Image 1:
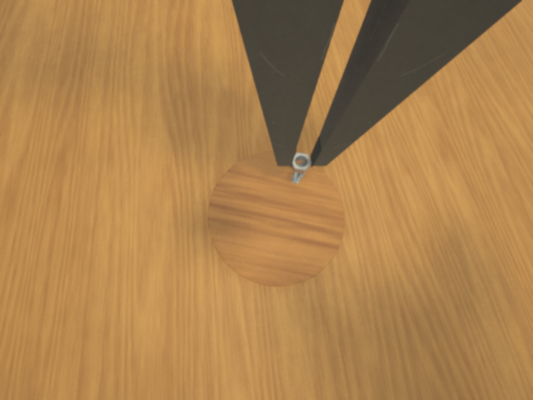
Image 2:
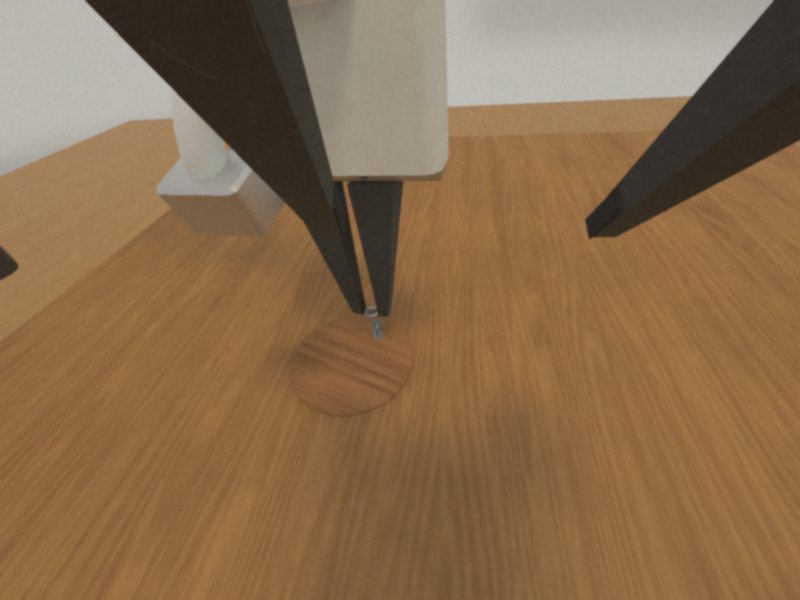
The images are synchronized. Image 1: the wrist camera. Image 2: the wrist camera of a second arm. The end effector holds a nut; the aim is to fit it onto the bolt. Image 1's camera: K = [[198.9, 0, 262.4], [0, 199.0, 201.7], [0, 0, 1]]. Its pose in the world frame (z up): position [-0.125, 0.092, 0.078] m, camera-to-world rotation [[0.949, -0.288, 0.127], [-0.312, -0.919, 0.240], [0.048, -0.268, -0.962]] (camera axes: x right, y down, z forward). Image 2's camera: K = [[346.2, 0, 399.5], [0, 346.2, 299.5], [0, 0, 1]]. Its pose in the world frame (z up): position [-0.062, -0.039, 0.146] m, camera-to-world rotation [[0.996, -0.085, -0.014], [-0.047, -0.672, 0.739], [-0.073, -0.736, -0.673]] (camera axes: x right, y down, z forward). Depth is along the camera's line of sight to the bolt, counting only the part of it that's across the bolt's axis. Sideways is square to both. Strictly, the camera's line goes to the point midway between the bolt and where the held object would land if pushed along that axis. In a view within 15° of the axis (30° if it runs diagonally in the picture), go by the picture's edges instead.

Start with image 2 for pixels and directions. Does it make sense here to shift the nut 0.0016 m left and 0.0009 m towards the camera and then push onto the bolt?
Not yet. That move goes the wrong way. Swing the nut's tail end 3.3 degrees towards the camera, pivoting on its leading end. Move the nut 0.0016 m right and 0.0009 m towards the camera. Then slide it straight on.

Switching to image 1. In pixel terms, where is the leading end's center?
[299, 165]

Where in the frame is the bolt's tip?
[302, 166]

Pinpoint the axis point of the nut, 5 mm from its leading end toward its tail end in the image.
[301, 161]

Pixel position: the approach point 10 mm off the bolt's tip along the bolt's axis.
[307, 158]

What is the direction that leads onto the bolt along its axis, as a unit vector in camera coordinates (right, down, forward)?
[-0.05, 0.27, 0.96]

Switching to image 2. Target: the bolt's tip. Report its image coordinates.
[375, 318]

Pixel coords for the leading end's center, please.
[372, 317]

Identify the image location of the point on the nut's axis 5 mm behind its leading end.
[371, 311]

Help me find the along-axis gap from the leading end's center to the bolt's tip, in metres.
0.0011

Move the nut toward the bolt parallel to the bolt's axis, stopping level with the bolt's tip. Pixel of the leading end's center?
[373, 318]

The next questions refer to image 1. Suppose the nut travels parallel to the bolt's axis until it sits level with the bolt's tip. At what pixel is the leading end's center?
[299, 166]
